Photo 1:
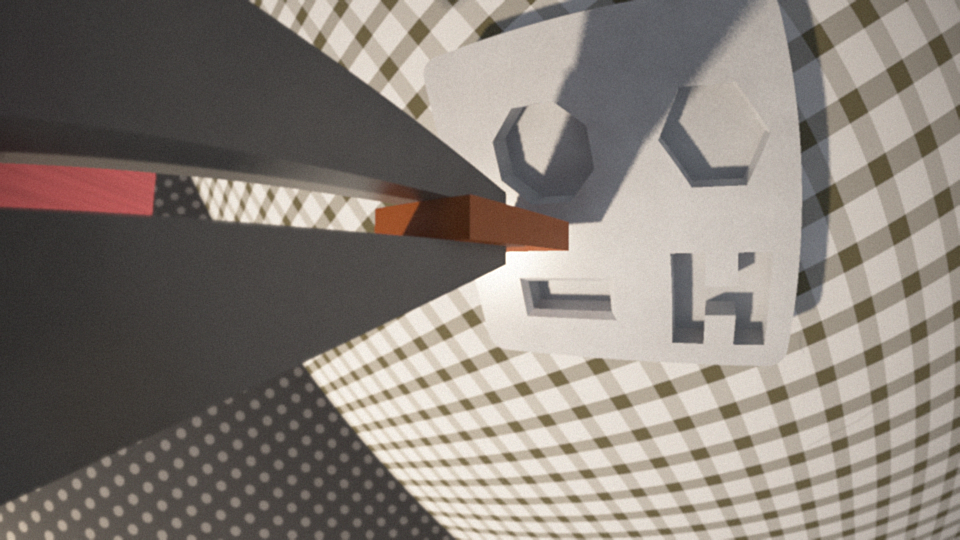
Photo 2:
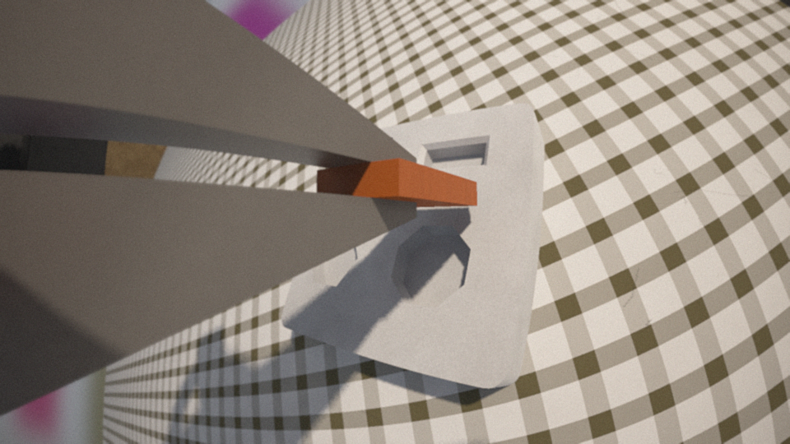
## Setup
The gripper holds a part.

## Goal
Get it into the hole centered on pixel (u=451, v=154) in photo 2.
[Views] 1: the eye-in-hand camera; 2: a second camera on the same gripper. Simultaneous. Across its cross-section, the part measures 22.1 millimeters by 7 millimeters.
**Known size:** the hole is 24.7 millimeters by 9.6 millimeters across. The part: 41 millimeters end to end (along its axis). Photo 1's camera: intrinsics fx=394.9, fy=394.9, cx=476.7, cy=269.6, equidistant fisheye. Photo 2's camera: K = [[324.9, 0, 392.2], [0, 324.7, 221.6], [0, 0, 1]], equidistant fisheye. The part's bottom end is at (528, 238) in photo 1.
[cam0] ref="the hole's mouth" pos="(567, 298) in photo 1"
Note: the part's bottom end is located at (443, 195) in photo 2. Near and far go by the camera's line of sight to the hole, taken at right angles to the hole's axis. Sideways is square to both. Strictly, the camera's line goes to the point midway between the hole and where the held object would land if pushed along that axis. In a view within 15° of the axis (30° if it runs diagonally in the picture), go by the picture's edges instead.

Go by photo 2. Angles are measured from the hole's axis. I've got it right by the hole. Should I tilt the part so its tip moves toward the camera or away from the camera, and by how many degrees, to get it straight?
Tip toward the camera, 20°
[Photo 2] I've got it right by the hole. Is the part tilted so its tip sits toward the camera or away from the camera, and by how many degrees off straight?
Tip away from the camera, 20°
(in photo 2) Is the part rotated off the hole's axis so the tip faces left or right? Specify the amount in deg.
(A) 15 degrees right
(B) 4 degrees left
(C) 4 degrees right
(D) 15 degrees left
A
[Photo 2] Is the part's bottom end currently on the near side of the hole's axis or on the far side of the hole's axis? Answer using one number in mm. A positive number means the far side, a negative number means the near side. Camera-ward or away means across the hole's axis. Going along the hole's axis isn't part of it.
-19.2
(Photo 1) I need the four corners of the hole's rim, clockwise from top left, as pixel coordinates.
(525, 283), (607, 283), (610, 314), (531, 311)
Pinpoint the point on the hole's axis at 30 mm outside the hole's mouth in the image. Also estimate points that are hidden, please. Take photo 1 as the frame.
(525, 360)
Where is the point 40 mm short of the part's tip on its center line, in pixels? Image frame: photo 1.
(420, 222)
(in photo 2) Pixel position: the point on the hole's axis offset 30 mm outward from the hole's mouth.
(409, 98)
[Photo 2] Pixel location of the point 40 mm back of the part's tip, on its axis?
(356, 181)
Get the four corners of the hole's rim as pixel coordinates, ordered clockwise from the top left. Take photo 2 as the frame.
(424, 147), (484, 139), (481, 161), (419, 168)
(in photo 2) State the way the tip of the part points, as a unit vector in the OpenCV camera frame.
[0.57, 0.00, 0.82]
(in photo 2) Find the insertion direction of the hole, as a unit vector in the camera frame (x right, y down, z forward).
[0.54, 0.41, 0.73]
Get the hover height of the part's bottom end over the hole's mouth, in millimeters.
7.9 mm
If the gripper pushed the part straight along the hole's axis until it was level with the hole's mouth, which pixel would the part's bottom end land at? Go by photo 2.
(453, 206)
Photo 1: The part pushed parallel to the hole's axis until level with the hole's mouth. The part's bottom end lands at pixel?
(539, 228)
